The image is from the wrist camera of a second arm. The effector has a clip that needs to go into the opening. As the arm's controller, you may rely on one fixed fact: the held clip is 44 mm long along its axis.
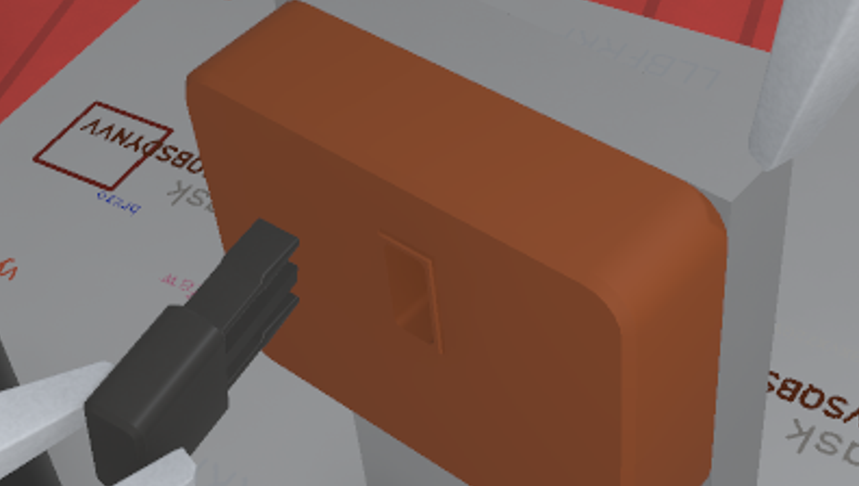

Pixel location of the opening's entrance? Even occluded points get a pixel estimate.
(409, 295)
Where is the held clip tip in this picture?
(279, 261)
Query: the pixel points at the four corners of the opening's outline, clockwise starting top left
(382, 241), (424, 264), (434, 347), (395, 324)
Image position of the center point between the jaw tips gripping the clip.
(157, 419)
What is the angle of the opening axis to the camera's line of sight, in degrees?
62 degrees
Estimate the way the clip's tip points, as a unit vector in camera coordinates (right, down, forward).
[0.51, -0.68, 0.52]
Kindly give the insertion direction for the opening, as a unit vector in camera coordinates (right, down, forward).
[0.66, -0.60, 0.46]
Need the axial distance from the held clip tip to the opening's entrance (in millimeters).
18.1 mm
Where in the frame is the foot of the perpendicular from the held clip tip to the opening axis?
(338, 358)
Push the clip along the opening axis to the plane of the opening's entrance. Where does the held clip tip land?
(353, 199)
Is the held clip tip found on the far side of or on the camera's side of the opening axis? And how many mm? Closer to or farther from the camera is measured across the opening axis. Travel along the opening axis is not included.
camera's side, 7.3 mm
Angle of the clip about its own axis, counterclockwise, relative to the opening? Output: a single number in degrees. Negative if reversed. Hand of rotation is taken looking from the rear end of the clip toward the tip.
-12
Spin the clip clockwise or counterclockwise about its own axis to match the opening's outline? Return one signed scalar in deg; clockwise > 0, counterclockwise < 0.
-12
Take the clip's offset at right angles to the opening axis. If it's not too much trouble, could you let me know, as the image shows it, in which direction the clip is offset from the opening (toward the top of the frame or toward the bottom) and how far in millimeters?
Toward the top of the frame, 18.6 mm
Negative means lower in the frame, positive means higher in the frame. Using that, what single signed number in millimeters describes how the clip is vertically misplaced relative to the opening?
+18.6 mm
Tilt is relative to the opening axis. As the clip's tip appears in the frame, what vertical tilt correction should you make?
Tip tilted down
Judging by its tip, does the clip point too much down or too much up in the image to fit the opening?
up
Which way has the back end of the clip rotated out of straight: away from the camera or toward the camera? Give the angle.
Toward the camera, 5°
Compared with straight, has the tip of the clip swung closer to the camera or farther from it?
farther
